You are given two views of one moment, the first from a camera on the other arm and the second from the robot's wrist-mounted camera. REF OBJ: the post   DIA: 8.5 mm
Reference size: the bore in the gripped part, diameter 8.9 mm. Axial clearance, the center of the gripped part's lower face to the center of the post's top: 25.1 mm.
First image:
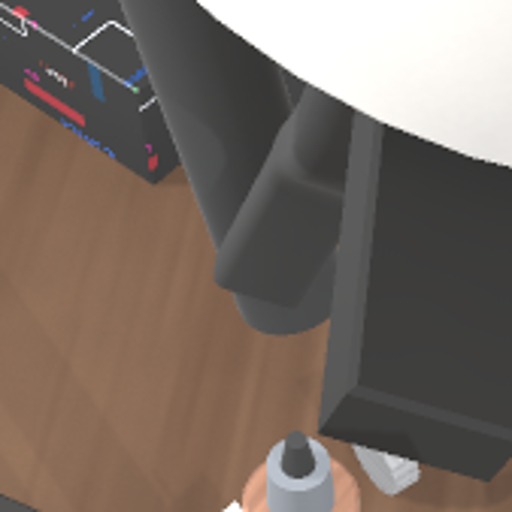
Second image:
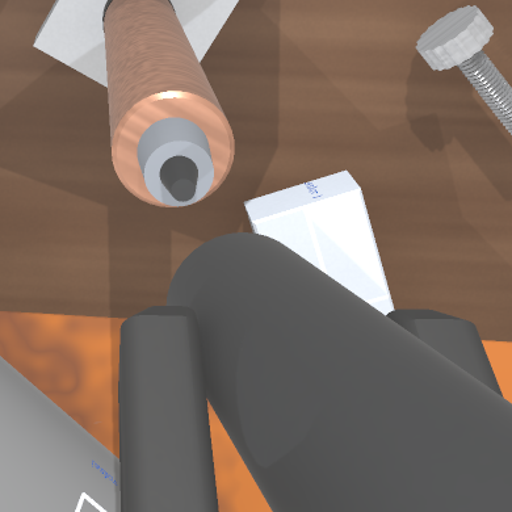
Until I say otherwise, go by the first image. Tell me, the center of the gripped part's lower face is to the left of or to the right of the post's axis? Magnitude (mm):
0.8 mm right

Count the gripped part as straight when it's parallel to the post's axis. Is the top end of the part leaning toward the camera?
No

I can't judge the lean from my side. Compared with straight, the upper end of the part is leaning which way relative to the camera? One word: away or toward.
away

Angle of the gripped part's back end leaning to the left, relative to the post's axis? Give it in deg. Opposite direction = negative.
11

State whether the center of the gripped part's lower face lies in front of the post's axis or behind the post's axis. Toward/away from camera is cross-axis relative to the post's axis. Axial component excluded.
Behind

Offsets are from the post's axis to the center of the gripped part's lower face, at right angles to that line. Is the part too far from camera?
Yes

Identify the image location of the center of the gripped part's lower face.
[293, 295]

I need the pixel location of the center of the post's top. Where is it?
[296, 440]

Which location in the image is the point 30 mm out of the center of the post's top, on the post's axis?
[284, 283]

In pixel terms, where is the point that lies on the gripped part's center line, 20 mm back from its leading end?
[245, 158]

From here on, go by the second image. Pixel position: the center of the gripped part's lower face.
[240, 305]

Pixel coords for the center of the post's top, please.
[183, 190]

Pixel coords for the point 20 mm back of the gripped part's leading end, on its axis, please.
[324, 396]

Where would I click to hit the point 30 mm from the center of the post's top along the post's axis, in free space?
[219, 329]

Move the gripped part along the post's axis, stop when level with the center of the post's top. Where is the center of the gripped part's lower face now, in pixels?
[204, 194]

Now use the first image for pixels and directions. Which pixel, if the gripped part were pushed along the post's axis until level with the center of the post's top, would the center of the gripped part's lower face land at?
[302, 424]
